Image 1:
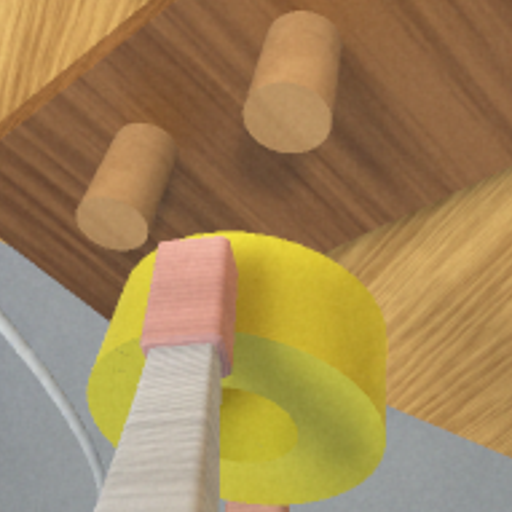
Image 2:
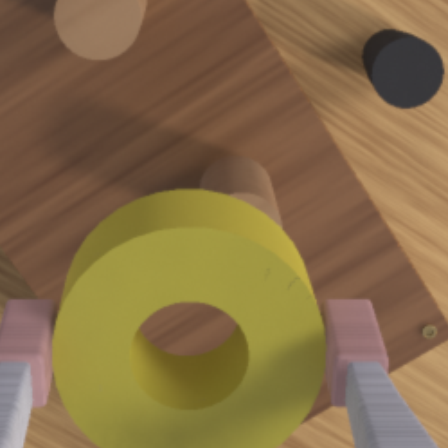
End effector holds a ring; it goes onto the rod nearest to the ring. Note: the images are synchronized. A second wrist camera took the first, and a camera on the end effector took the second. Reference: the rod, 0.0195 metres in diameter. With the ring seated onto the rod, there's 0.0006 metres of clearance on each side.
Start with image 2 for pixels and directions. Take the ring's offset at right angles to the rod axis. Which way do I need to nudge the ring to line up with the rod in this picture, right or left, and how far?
Right, 12.6 mm

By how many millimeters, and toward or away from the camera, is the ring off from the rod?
2.8 mm toward the camera.

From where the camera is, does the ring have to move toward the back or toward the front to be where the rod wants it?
back

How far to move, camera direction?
2.8 mm away from the camera.
